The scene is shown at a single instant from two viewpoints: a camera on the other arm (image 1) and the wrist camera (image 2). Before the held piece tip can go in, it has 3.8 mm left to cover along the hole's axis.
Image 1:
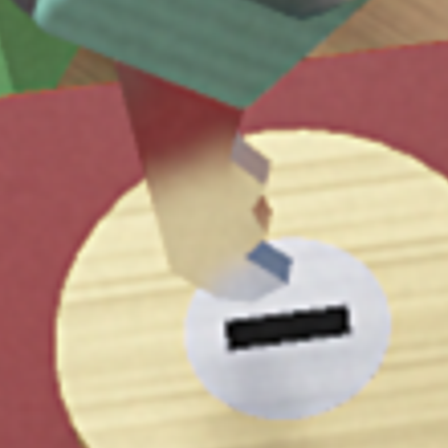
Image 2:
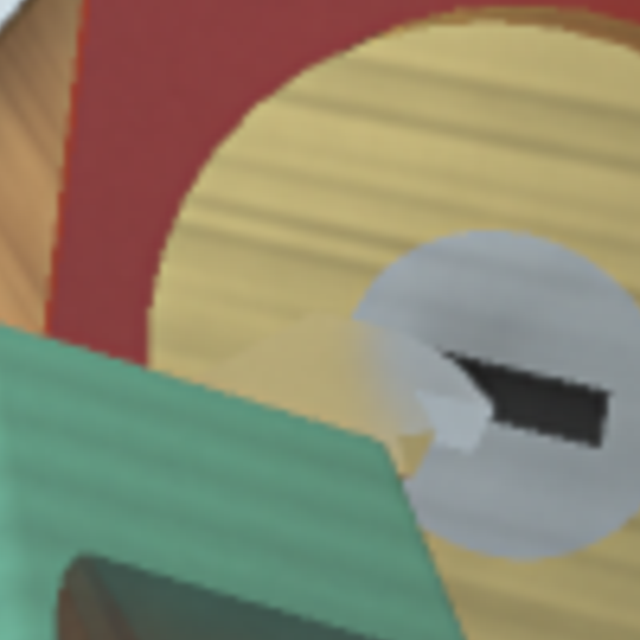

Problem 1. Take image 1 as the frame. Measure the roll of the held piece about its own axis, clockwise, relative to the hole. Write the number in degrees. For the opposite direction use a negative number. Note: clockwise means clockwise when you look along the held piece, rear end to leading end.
16

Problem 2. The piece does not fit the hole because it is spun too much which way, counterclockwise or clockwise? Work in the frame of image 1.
clockwise

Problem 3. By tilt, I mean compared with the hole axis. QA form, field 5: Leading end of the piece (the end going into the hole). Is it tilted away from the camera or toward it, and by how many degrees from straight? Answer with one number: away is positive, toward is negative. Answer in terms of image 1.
-3°

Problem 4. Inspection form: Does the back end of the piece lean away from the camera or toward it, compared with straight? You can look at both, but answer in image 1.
The back end leans 3° away from the camera.
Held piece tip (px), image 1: (238, 288)
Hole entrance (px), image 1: (287, 328)
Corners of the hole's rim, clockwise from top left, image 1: (223, 320), (348, 303), (352, 336), (226, 352)
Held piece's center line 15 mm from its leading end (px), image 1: (209, 167)
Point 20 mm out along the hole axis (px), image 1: (258, 180)
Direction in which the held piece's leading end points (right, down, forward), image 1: [-0.01, 0.50, 0.86]
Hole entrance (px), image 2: (503, 394)
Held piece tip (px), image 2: (415, 366)
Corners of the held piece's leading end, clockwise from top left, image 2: (399, 331), (452, 360), (432, 402), (379, 373)
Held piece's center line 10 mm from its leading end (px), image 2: (342, 416)
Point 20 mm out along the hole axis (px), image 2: (364, 530)
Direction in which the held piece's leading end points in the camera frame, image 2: [0.48, -0.06, 0.87]
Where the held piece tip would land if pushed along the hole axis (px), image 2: (440, 345)
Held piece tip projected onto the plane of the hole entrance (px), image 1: (243, 314)
